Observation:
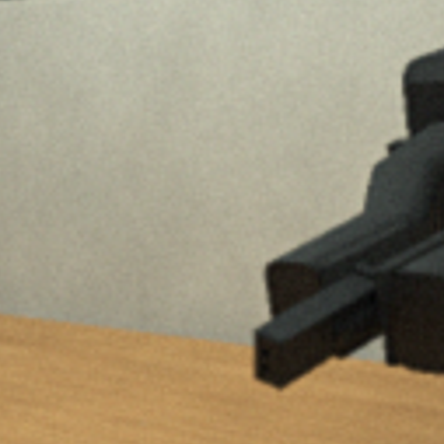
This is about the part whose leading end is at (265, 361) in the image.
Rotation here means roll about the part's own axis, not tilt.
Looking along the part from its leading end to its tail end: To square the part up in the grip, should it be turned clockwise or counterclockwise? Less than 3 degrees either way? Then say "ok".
Counterclockwise
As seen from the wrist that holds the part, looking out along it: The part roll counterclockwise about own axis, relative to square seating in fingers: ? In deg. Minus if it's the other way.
13.8
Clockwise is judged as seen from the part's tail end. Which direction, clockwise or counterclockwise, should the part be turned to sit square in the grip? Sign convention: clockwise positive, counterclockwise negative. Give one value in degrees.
13.8
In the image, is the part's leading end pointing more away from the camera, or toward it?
Toward
